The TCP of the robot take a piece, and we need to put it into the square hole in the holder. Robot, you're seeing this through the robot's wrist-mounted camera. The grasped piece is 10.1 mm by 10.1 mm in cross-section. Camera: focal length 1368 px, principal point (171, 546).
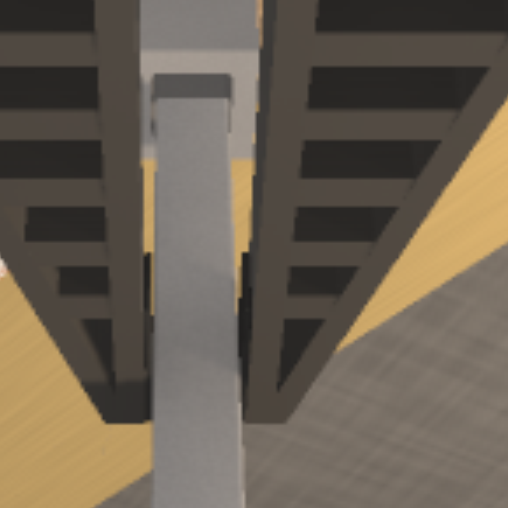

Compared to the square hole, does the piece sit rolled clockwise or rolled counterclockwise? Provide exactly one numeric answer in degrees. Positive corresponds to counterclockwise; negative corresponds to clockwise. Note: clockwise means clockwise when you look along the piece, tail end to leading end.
0

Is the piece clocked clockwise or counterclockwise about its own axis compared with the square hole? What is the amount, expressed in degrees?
0°

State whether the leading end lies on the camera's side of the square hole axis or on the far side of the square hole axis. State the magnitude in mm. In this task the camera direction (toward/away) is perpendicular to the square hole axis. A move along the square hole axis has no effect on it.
far side, 0.7 mm

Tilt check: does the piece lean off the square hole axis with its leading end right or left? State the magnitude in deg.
0°

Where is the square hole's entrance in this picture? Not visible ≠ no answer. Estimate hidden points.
(191, 107)

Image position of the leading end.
(192, 126)

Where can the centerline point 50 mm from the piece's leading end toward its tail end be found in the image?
(195, 393)

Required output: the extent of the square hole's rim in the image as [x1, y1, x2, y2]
[150, 72, 233, 140]

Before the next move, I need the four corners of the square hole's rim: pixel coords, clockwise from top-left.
(150, 72), (233, 72), (230, 140), (151, 140)

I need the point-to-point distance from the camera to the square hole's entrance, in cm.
20.3 cm

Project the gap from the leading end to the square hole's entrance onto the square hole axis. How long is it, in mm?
3.3 mm

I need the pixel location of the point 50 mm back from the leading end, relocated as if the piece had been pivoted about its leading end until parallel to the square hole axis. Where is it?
(195, 394)

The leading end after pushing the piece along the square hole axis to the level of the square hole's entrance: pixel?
(191, 111)
